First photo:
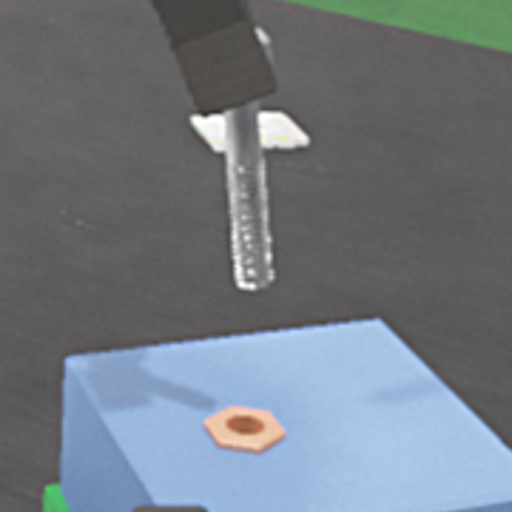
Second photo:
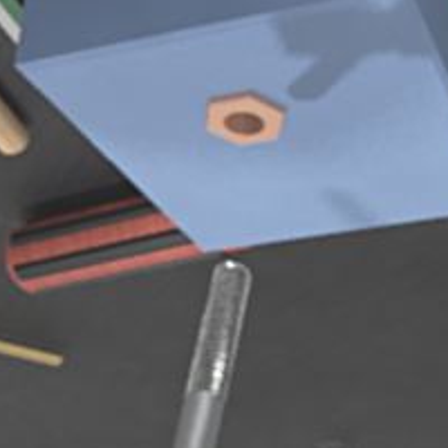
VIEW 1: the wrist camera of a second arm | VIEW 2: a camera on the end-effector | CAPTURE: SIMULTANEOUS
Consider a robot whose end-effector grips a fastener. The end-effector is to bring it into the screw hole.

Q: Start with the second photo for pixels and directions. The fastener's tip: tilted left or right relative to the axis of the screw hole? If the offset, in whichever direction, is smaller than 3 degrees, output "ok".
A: right
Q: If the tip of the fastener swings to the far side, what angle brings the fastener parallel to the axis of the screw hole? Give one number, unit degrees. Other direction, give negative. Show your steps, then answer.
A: If it were straight, the fastener would be seen about 64° from end-on
It's seen about 56° from end-on
Its tail end leans 64 - 56 = 8° to the near side, so its tip points to the far side
So: -8
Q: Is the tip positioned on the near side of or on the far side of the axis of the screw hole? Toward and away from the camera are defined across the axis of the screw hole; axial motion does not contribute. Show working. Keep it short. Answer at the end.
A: The second photo: tip at (233, 272), screw hole at (244, 123)
The first photo: tip at (254, 280), screw hole at (245, 425)
Let g be the gap along the axis, d the offset away from the second photo's camera, and s the offset to the right in the second photo
s ≈ -0.2 mm
In the second photo it looks 23.6 mm out along the axis: 0.84 g + 0.55 d = 23.6
In the first photo it looks -0.8 mm across the axis (right is positive): 1.0 d + 0.02 s = -0.8
Solving: g = 28.6 mm, d = -0.8 mm
So: near side
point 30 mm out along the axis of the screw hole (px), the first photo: (259, 273)
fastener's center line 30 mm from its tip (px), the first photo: (242, 123)
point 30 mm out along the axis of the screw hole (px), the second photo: (234, 282)
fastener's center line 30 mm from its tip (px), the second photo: (196, 439)
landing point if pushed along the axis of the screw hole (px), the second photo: (243, 121)
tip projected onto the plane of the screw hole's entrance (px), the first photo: (240, 425)
